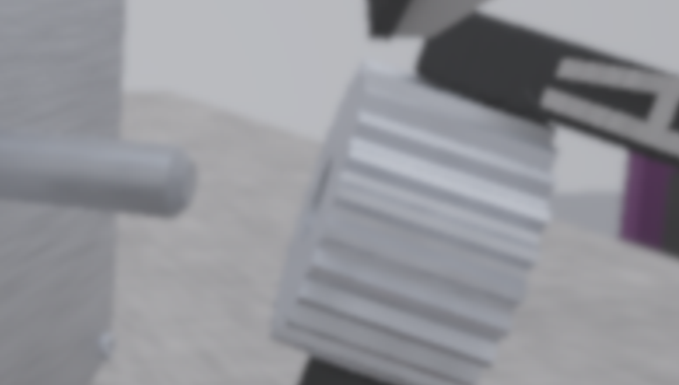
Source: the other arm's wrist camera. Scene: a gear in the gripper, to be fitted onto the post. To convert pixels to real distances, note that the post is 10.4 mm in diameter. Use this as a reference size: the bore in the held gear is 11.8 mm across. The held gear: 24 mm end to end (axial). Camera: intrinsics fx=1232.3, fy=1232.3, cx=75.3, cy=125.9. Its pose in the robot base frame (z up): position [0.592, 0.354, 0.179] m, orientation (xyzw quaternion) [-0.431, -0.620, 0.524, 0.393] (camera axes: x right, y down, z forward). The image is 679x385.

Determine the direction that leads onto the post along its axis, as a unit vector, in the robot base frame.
[-0.04, -1.00, 0.00]
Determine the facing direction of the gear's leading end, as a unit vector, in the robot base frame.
[0.17, -0.95, 0.26]
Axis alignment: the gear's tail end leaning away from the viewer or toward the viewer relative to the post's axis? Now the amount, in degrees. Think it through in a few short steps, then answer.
If it were straight, the gear would be seen about 81° from end-on
It's seen about 96° from end-on
Its tail end leans 96 - 81 = 15° away from the viewer, so its leading end points toward the viewer
=> Away, 15°
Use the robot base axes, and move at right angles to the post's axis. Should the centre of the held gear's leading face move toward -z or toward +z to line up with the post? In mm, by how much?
0.0 mm
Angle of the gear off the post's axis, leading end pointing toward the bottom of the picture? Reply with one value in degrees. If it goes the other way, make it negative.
-13
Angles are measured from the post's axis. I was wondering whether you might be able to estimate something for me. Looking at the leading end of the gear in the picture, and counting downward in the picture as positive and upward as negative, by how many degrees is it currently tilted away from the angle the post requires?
-13°
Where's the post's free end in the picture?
(190, 183)
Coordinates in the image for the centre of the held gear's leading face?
(317, 198)
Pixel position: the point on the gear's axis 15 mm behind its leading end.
(427, 235)
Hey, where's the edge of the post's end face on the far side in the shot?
(196, 184)
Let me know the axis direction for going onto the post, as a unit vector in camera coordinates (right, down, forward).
[-0.93, -0.08, 0.35]
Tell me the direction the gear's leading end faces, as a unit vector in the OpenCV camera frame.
[-0.94, -0.32, 0.10]
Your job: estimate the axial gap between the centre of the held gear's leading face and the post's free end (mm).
17.8 mm
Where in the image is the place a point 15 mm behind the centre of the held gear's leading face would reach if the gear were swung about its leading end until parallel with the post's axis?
(434, 211)
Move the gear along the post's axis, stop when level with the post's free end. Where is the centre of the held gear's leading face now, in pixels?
(187, 185)
